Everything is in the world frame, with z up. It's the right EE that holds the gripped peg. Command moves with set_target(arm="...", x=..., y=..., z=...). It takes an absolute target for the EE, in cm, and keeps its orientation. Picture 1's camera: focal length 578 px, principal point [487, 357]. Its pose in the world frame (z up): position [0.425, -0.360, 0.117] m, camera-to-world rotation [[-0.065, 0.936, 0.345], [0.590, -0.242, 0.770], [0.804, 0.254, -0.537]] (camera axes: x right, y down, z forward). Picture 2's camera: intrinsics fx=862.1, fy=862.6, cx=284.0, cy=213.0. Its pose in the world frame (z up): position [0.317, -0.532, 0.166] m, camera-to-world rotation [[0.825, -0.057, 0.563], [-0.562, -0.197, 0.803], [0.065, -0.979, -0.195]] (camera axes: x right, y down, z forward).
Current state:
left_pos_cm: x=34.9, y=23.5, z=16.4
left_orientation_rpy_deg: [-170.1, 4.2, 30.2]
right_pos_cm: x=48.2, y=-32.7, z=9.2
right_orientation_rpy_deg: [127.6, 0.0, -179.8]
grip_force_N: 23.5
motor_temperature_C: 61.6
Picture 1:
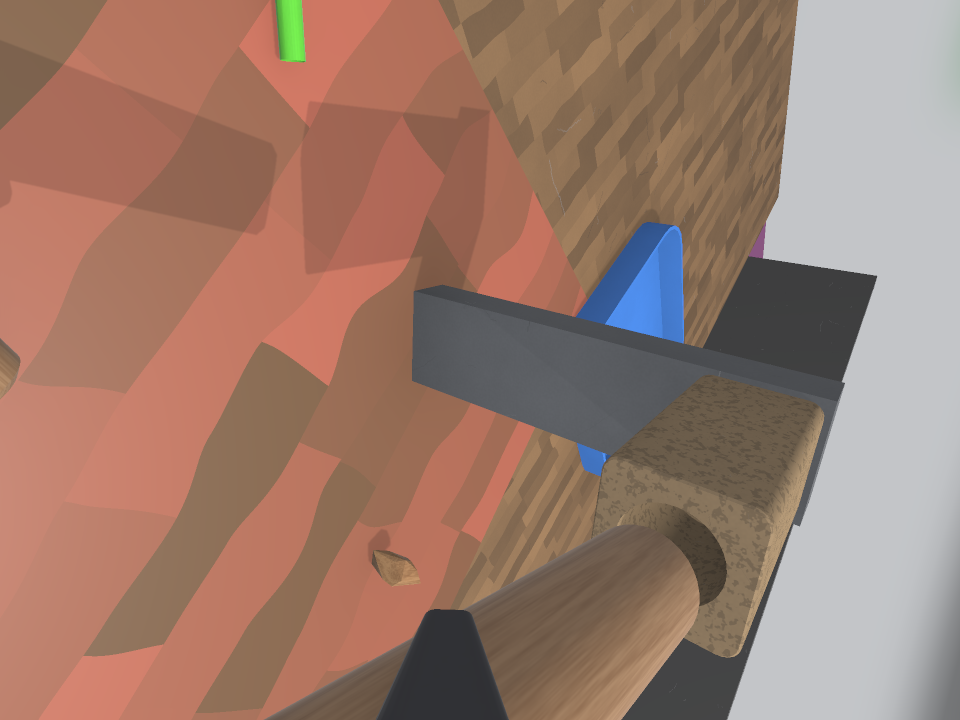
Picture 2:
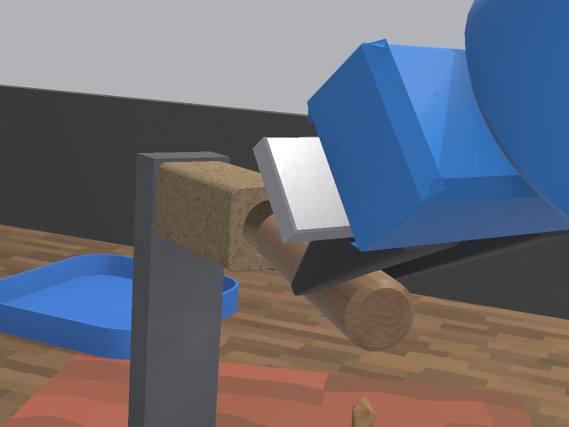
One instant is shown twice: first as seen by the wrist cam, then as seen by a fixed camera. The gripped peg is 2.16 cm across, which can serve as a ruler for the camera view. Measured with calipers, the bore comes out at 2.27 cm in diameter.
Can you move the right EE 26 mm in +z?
set_target(arm="right", x=48.2, y=-32.7, z=11.8)
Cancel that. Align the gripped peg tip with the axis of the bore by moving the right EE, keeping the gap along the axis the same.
set_target(arm="right", x=48.3, y=-32.7, z=9.3)
